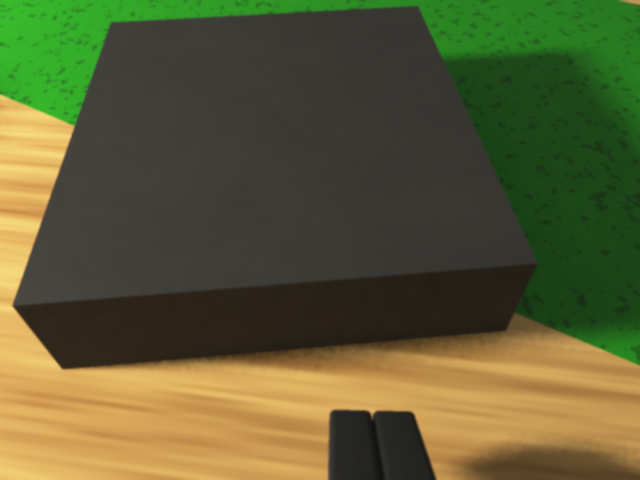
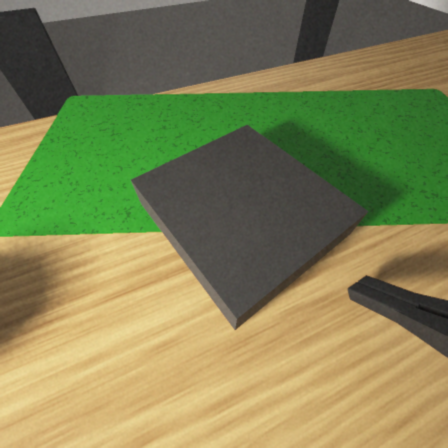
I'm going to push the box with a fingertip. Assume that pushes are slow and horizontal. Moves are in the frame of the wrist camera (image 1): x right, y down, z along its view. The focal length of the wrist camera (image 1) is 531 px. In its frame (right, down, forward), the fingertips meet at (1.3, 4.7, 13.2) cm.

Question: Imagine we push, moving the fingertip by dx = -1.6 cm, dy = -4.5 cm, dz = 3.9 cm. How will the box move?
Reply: It slides along with almost no turn.

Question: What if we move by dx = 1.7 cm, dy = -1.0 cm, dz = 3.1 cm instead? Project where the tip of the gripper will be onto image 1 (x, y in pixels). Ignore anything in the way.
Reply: (417, 361)

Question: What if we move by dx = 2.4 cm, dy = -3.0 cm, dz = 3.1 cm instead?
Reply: (439, 296)

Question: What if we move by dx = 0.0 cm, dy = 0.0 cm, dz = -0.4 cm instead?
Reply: (373, 437)

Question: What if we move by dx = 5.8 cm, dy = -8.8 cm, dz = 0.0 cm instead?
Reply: (605, 76)
